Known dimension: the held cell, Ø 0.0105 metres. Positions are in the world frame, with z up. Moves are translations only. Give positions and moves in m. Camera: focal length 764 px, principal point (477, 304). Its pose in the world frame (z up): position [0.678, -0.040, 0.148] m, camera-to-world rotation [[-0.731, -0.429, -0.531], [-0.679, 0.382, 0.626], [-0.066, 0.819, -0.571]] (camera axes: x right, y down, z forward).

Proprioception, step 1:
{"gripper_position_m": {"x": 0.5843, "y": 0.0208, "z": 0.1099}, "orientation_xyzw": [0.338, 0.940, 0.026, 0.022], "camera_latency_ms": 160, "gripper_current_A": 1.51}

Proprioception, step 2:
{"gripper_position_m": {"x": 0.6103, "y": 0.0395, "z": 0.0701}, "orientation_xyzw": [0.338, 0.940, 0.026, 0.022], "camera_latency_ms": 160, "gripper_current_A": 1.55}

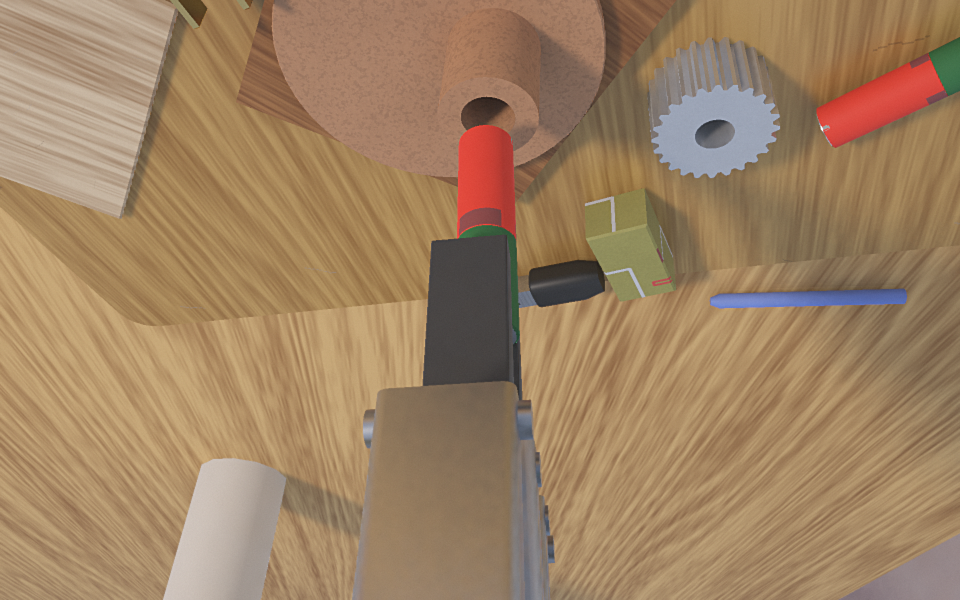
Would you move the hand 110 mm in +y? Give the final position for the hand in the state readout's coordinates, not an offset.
{"x": 0.6103, "y": 0.1495, "z": 0.0701}

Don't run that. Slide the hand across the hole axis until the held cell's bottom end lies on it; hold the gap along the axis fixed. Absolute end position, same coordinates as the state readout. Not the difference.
{"x": 0.6103, "y": 0.0395, "z": 0.0701}
